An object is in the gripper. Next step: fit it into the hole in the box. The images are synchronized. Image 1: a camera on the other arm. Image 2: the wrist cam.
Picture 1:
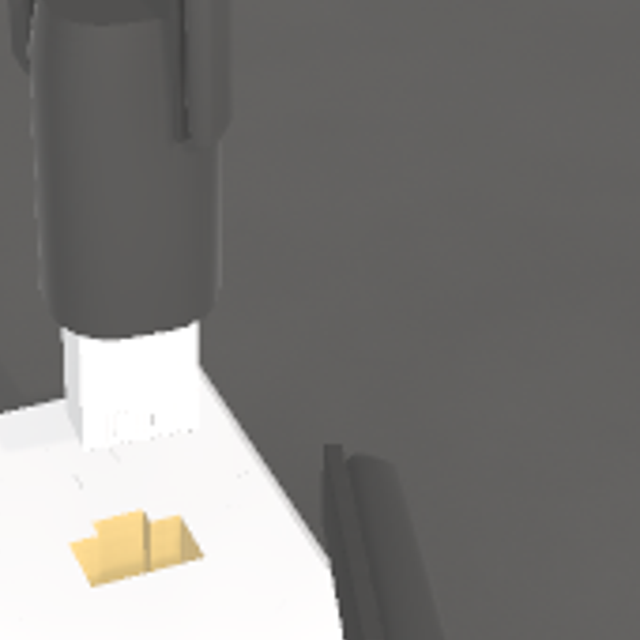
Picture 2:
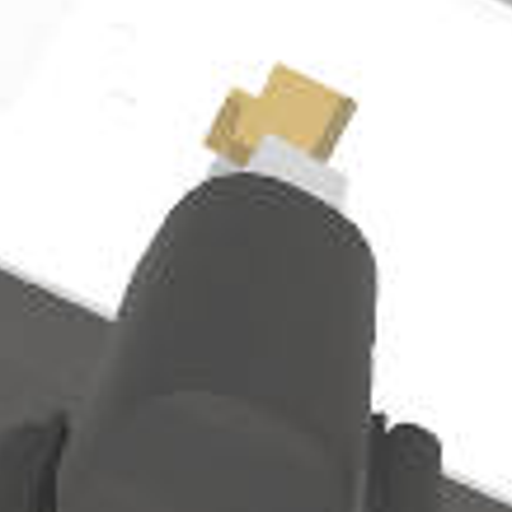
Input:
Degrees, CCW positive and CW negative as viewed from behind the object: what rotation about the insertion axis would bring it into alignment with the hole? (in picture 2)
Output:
4°
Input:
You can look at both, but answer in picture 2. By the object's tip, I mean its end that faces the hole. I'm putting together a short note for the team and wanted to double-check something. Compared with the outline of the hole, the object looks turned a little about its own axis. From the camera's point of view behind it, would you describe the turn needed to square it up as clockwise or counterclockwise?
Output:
Counterclockwise
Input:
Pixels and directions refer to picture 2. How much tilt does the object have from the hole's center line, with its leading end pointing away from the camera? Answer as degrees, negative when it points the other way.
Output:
1
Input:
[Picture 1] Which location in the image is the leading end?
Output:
(131, 421)
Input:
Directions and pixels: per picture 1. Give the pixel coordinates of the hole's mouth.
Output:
(136, 550)
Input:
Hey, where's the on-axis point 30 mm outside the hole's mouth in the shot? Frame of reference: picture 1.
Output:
(128, 310)
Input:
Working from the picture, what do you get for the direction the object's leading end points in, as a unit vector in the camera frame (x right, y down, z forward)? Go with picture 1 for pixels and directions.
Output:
[0.02, 0.83, 0.55]
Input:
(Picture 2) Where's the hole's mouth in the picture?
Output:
(283, 147)
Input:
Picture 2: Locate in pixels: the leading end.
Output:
(267, 218)
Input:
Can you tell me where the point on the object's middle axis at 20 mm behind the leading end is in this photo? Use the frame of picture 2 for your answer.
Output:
(244, 323)
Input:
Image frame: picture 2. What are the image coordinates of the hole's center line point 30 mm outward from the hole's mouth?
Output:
(252, 286)
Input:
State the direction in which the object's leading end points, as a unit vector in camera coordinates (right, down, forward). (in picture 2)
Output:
[-0.01, -0.34, 0.94]
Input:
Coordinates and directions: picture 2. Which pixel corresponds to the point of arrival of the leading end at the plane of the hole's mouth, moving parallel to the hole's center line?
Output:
(282, 147)
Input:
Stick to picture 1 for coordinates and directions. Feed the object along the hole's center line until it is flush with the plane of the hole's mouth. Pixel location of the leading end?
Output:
(136, 550)
